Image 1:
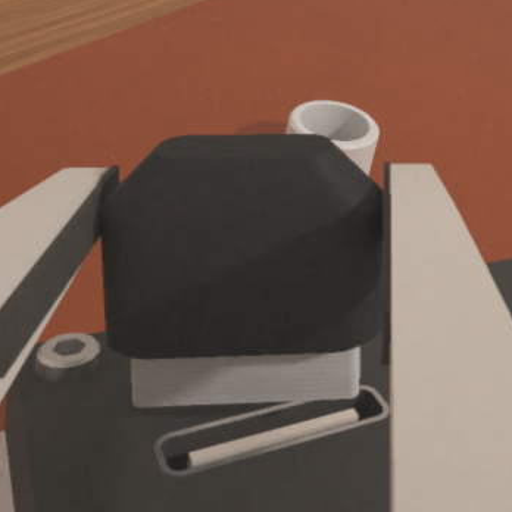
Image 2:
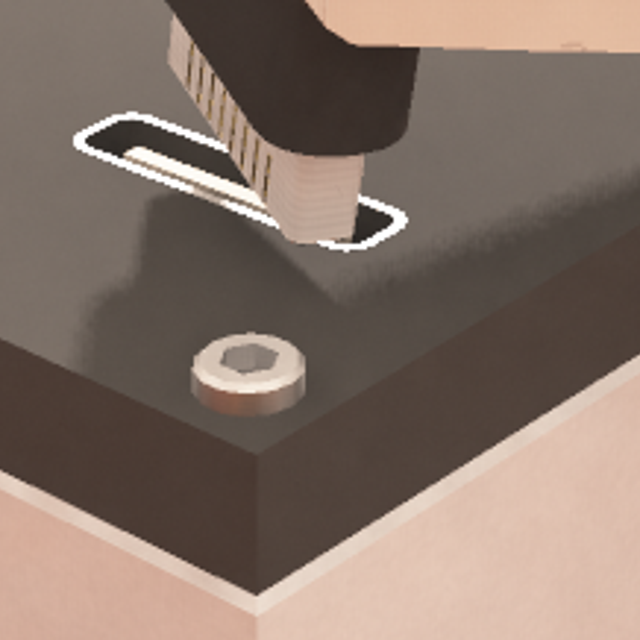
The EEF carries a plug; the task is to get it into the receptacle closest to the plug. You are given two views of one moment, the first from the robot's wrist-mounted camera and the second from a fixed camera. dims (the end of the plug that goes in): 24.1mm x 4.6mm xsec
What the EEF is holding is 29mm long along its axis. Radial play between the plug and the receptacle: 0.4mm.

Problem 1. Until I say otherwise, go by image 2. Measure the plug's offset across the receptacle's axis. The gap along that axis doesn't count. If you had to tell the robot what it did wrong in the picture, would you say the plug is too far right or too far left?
I'd say it's too far right.
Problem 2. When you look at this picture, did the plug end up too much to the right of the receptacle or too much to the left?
right
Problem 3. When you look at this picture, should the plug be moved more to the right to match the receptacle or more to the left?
left
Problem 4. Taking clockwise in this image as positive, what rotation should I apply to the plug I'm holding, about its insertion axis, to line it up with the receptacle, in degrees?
-27°
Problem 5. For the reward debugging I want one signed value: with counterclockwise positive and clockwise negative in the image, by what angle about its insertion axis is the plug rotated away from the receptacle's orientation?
-27°
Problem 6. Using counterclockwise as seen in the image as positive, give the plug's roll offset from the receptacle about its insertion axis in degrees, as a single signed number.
-27
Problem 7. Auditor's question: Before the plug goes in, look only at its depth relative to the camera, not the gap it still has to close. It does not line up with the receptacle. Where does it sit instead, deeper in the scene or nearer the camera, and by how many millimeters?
Nearer the camera, 3.4 mm
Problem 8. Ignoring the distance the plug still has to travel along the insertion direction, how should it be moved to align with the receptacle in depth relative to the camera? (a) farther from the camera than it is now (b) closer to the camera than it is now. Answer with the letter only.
a
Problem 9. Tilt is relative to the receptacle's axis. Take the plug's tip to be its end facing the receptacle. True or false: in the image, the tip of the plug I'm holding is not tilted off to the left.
False
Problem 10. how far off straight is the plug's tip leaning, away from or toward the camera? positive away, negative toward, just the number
+5°
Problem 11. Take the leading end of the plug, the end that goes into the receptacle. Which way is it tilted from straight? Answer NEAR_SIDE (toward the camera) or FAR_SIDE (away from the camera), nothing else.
FAR_SIDE
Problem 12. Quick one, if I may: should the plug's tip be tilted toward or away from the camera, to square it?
Toward
